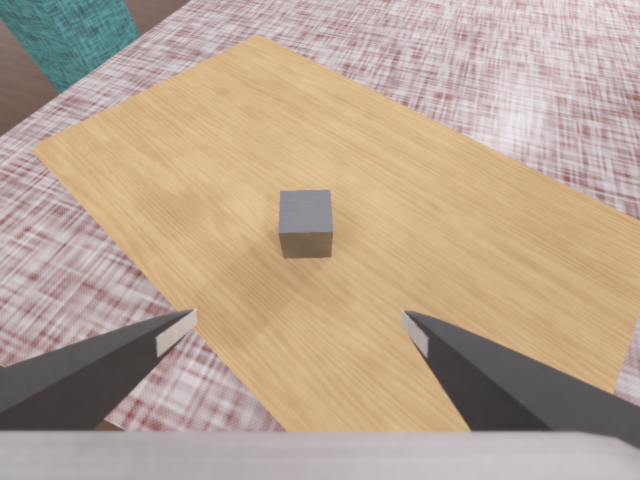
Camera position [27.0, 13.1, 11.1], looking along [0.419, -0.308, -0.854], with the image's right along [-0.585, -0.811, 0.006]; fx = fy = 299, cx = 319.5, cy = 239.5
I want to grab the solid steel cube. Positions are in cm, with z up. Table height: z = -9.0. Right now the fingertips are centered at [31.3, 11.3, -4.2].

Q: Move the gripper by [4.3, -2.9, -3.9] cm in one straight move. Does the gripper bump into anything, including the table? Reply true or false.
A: false

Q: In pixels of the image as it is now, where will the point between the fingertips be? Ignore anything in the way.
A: [301, 262]

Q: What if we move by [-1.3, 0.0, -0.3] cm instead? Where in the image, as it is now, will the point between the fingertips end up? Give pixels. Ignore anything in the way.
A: [314, 340]

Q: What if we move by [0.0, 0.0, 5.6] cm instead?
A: [290, 270]

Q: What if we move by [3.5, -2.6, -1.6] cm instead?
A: [303, 257]
